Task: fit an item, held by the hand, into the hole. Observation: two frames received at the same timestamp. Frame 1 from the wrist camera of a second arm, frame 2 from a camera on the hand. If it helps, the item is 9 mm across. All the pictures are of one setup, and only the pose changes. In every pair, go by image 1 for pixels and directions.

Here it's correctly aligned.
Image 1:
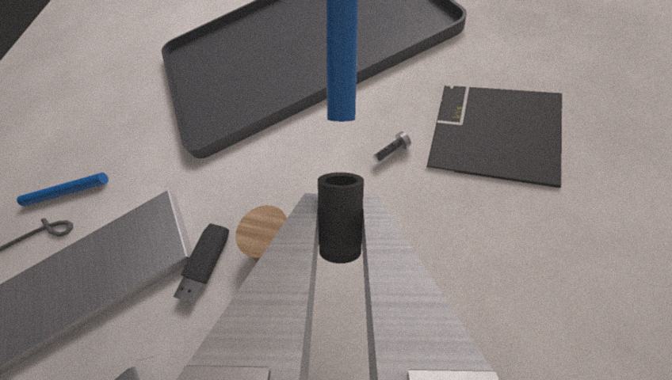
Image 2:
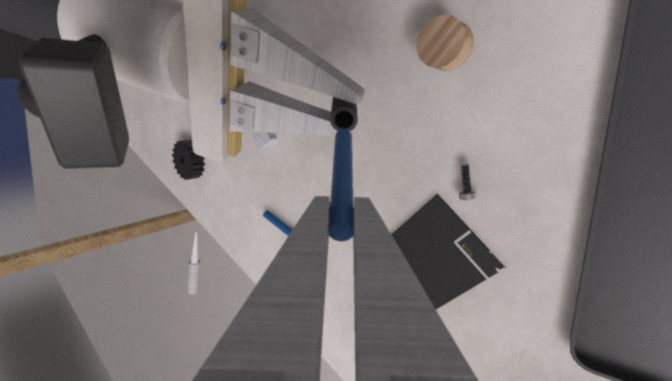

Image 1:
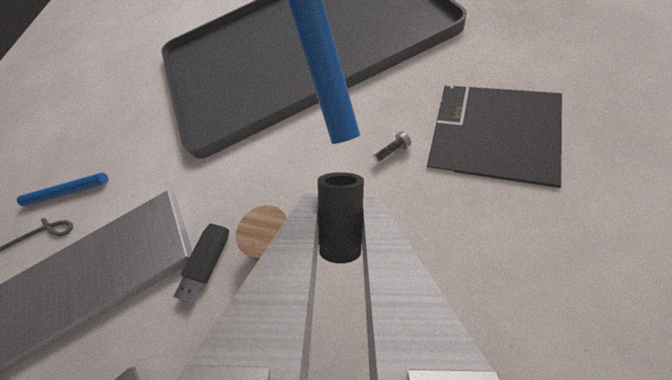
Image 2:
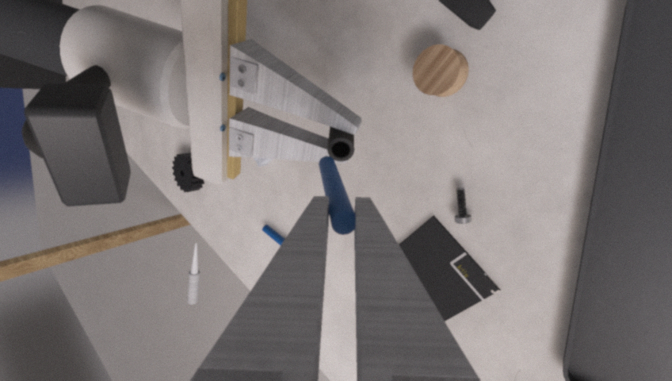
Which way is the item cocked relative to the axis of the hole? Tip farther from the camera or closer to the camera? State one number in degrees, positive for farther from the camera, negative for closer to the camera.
-5
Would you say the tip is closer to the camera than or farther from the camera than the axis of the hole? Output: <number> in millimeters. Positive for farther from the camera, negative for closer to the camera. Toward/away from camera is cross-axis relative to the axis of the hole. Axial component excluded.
-7

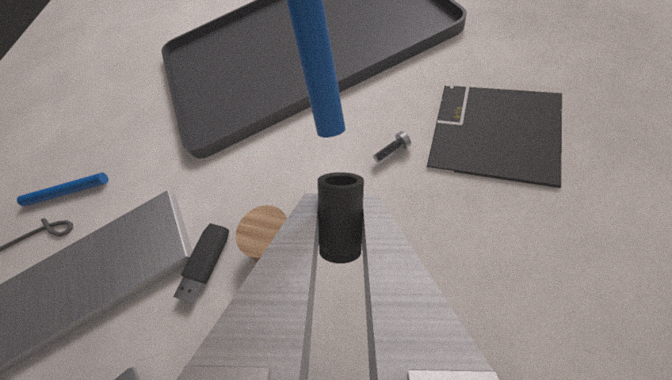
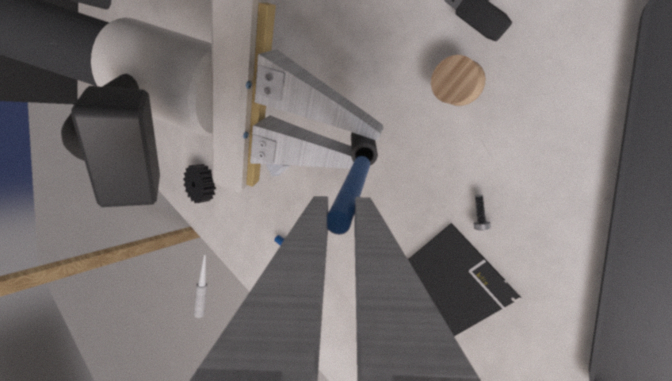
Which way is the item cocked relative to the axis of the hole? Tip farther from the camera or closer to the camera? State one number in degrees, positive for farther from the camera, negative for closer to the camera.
12
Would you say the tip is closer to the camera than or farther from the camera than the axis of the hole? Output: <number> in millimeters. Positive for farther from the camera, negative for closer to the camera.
-3

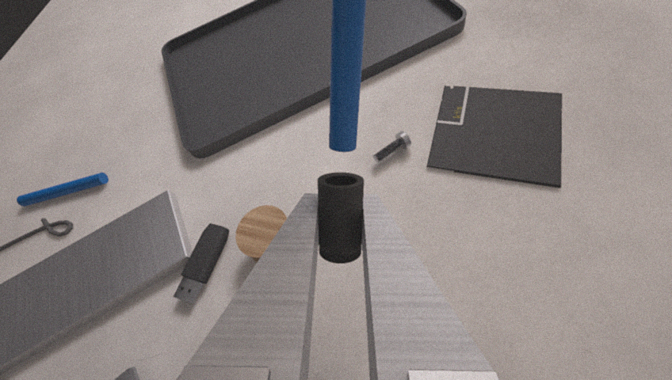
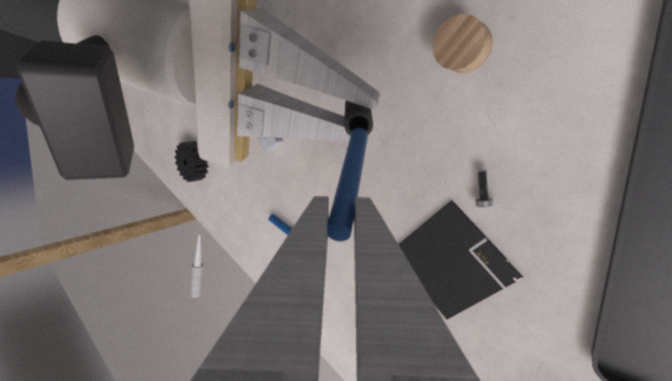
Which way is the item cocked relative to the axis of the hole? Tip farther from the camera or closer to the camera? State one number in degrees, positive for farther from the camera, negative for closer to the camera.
7
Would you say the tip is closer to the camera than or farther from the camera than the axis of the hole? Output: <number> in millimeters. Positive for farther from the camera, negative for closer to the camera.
0

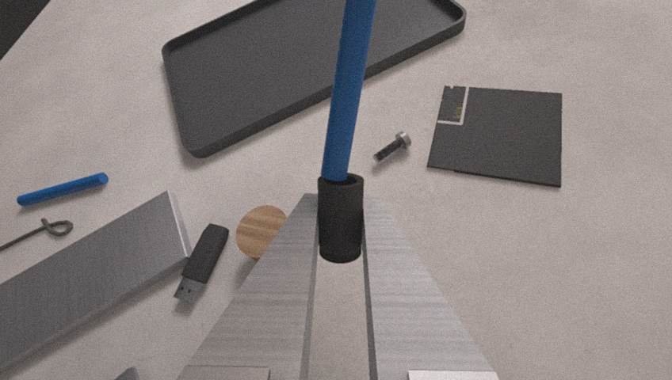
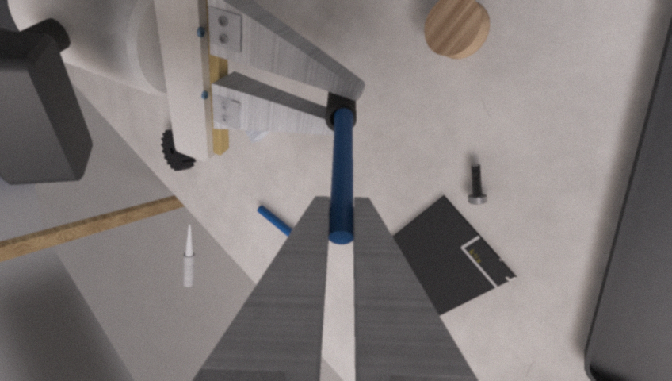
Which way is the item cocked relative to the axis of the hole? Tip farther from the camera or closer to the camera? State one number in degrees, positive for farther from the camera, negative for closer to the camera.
-2
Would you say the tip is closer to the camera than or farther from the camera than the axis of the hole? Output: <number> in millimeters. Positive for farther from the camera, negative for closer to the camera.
1
